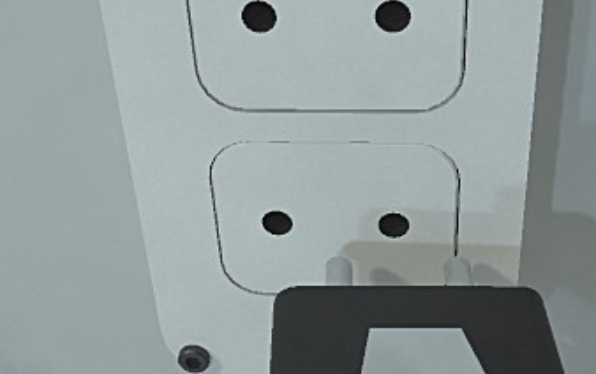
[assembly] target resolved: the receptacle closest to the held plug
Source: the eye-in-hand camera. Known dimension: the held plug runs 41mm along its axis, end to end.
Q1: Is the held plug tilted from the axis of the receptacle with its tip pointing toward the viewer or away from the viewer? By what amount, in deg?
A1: 3° away
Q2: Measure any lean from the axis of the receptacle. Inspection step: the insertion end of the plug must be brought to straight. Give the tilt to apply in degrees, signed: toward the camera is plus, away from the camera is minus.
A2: 3°
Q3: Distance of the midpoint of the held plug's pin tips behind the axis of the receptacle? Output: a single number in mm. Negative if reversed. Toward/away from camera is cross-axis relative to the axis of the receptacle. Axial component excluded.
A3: +4
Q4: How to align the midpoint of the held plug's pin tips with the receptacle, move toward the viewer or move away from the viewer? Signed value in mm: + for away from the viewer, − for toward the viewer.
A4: -4
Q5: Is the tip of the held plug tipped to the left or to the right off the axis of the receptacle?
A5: left
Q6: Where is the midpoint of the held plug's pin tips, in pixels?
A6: [397, 265]
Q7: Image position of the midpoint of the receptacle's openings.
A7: [335, 224]
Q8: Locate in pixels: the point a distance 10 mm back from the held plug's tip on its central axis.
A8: [401, 305]
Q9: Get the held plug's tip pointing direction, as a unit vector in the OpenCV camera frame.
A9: [0.00, -0.54, 0.84]
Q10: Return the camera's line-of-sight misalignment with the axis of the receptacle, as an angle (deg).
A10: 38
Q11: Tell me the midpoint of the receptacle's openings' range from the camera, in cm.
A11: 16.2 cm
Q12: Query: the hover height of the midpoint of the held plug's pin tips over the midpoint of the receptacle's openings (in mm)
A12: 4
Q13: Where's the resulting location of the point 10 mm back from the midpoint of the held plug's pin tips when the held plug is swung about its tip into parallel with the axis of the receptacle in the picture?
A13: [395, 307]
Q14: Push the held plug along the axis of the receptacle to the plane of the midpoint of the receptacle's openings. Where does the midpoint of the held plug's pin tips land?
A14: [397, 250]
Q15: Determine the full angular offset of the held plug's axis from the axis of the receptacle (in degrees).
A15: 6
